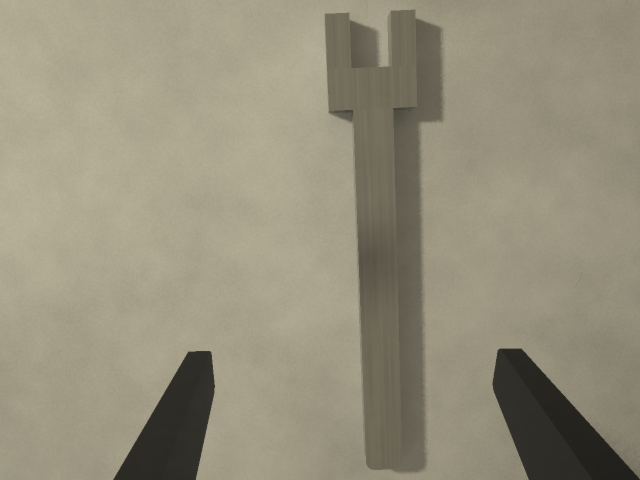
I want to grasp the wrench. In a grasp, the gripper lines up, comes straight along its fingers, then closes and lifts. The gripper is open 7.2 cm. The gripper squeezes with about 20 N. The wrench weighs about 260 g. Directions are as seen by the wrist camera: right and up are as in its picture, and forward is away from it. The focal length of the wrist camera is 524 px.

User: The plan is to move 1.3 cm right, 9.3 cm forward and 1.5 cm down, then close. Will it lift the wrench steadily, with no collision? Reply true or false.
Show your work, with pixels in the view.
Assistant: Open fingertips: (287, 350) and (453, 348)
Their height above the table: 0.6 cm
Way in: clear.
The fingers overlap it by 0.5 cm from their tips.
Width at the pads: 1.5 cm
Once gripped, the pads press on it head-on.
Weight: about 260 g
Center of mass: (375, 232)
The pads can hold that.
Answer: true
